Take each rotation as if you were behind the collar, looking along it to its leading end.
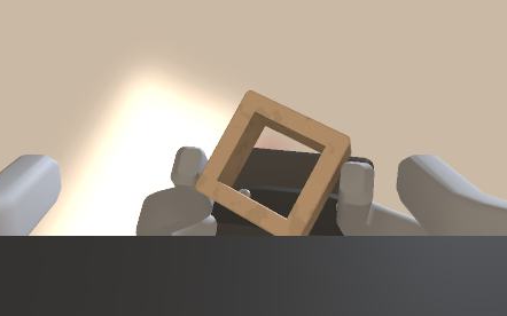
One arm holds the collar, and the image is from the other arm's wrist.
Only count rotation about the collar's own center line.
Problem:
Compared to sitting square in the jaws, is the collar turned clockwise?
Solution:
No
